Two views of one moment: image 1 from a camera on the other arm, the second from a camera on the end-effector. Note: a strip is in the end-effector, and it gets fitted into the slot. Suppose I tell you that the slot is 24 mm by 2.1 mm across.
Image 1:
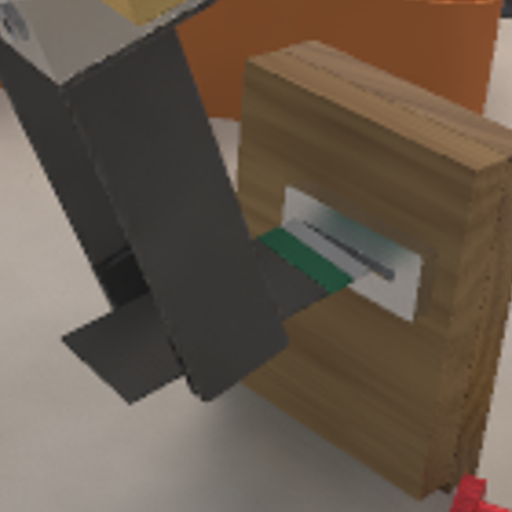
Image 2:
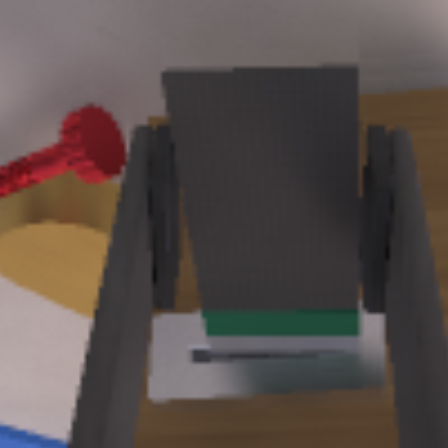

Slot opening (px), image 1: (347, 252)
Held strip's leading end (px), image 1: (331, 245)
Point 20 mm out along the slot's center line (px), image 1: (275, 283)
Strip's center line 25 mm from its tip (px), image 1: (229, 298)
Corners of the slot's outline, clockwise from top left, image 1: (305, 223), (393, 272), (392, 282), (304, 233)
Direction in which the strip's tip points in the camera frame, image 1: [0.73, -0.41, 0.54]
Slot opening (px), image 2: (265, 350)
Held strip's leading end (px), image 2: (284, 348)
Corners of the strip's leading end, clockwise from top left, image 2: (209, 346), (360, 345), (360, 351), (208, 352)
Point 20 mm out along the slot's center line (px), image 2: (239, 290)
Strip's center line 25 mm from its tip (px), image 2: (274, 239)
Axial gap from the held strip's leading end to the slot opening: 1 mm
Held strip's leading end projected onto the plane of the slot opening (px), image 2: (285, 352)
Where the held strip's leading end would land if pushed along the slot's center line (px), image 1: (336, 242)
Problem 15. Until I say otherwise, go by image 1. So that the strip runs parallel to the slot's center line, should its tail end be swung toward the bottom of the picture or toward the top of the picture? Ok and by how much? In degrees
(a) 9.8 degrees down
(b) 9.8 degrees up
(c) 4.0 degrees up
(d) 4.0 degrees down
c
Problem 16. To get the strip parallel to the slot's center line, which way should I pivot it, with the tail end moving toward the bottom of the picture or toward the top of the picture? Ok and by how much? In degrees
4.0 degrees up
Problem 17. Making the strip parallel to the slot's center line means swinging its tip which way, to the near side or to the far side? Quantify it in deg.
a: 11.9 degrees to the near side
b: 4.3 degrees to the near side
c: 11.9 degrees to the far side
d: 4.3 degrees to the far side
c
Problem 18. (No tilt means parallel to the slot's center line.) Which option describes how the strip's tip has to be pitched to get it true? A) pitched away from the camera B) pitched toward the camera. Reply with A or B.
A
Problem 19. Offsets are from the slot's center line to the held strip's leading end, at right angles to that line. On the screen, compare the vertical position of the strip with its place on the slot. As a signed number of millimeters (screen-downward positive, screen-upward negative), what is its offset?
-3 mm
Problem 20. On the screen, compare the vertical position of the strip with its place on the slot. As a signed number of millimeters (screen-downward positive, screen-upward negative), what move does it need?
+3 mm
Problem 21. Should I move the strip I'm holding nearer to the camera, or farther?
I should move it nearer.
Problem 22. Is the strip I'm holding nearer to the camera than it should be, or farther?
It's farther than it should be.
